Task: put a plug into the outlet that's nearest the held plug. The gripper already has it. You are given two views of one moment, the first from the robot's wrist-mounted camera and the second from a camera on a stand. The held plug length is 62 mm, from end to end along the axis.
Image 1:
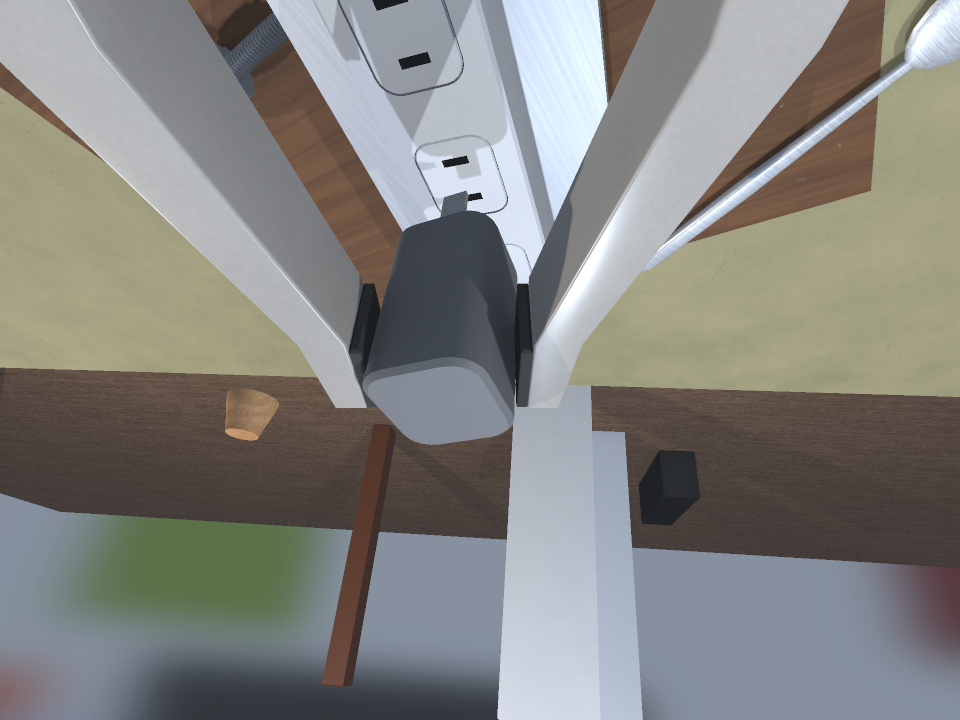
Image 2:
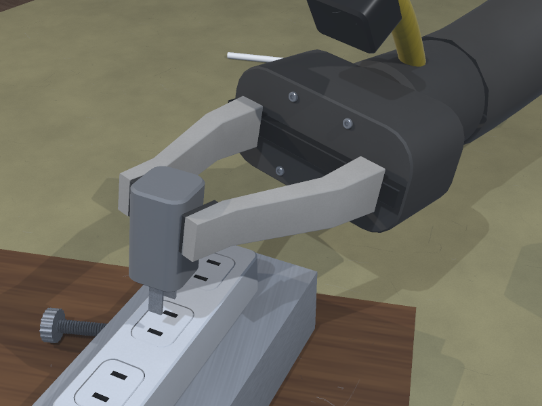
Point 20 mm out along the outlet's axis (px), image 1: (455, 233)
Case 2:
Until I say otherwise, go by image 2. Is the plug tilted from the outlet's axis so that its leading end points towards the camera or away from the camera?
Towards
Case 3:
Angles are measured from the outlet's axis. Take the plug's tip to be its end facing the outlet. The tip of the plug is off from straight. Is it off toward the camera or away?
toward
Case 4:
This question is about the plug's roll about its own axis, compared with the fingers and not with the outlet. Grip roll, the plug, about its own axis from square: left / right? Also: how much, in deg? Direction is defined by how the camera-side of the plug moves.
Right, 20 degrees
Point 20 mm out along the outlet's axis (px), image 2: (158, 290)
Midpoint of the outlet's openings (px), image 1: (462, 180)
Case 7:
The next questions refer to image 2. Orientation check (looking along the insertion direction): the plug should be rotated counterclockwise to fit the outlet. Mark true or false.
False
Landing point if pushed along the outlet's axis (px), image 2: (165, 325)
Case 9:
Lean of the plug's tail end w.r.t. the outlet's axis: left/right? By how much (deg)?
Right, 8 degrees
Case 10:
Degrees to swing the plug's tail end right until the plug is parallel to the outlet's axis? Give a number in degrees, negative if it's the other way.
-8
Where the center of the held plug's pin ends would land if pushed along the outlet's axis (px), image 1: (470, 181)
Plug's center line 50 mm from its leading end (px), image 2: (167, 207)
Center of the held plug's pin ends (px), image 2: (162, 304)
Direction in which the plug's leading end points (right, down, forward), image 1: [0.05, -0.78, 0.62]
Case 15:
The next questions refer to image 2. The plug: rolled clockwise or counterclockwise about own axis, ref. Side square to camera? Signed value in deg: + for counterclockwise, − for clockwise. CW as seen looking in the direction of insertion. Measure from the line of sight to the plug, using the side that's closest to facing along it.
-26
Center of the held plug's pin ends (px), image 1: (465, 215)
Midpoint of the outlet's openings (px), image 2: (162, 322)
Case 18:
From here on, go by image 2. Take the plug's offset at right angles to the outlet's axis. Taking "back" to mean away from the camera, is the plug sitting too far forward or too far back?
too far forward
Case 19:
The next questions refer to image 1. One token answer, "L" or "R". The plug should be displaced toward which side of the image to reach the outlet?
L
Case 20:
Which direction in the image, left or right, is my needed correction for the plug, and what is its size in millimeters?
Left, 2.0 mm
